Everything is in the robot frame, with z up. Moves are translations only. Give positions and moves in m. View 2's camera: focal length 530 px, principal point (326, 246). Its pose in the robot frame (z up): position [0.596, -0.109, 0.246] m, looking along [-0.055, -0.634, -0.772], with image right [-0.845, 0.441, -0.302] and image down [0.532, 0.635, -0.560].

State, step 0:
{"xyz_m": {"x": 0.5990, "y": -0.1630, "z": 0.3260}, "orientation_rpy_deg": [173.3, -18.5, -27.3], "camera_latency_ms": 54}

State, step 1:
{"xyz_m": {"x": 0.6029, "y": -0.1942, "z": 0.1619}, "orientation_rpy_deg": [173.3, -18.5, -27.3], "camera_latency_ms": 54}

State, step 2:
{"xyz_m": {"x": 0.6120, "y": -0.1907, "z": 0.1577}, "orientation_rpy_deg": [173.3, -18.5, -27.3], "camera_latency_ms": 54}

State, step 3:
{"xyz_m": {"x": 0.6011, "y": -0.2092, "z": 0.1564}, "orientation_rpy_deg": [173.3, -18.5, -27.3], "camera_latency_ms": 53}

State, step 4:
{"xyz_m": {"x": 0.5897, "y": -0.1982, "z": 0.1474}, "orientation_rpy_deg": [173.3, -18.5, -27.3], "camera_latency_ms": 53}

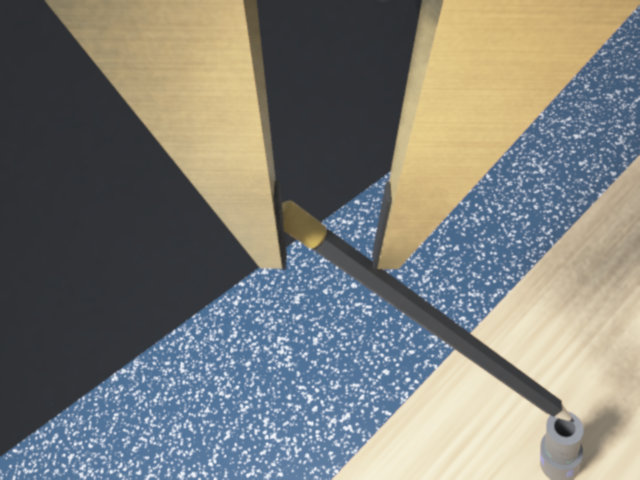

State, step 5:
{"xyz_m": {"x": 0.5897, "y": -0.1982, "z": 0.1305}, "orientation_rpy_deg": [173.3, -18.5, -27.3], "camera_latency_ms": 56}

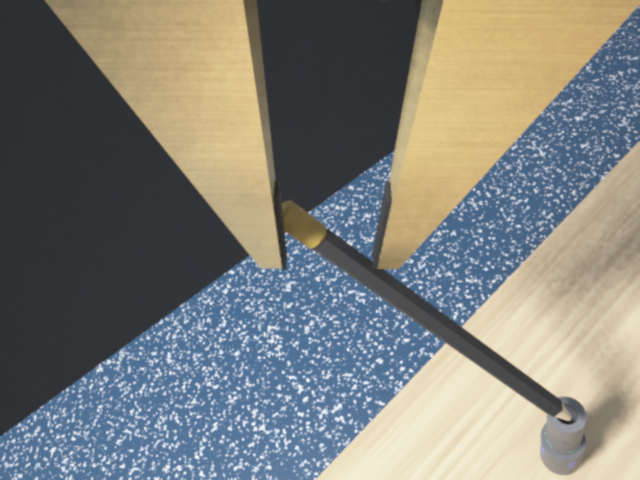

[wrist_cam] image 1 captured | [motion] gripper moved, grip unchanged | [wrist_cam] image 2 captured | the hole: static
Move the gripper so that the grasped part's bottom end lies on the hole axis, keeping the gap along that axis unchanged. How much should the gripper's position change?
{"x": -0.0026, "y": -0.0055, "z": 0.0000}

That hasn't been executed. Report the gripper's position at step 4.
{"x": 0.5897, "y": -0.1982, "z": 0.1474}

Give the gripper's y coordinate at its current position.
-0.1982 m
